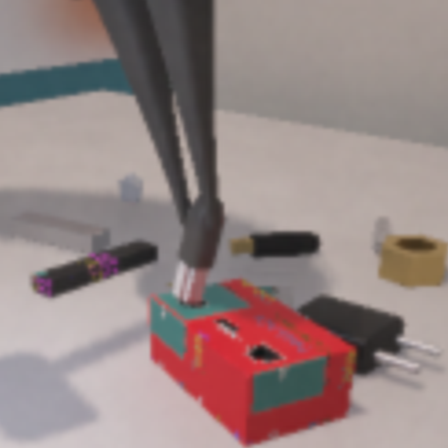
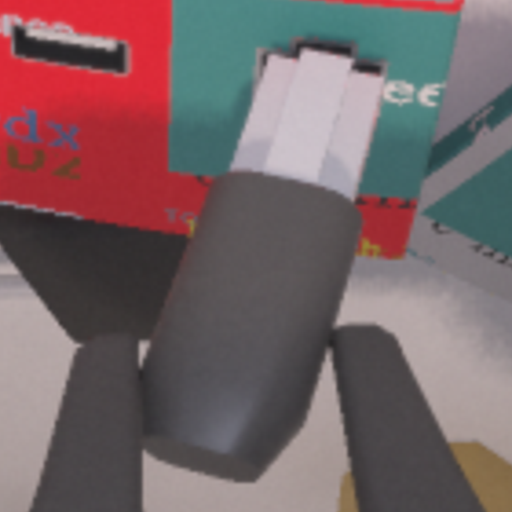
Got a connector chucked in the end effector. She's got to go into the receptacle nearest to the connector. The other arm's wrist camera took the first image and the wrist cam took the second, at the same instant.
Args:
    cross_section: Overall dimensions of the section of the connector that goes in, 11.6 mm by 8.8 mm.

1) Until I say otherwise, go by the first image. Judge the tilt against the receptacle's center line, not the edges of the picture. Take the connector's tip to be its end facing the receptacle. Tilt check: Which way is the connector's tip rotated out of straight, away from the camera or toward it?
The tip is rotated 2° away from the camera.
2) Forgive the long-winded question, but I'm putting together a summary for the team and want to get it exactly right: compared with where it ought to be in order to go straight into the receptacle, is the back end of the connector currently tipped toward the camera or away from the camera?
Toward
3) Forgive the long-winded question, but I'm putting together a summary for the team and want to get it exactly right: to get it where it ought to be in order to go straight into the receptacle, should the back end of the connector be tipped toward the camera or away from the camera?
Away
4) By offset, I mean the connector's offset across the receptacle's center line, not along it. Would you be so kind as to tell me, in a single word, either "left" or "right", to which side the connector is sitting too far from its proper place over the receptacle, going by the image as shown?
left
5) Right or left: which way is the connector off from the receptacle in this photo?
It's off to the left.
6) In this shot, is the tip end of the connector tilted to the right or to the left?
It's tilted to the left.
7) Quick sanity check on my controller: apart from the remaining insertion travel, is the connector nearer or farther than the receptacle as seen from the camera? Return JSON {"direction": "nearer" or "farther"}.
{"direction": "nearer"}
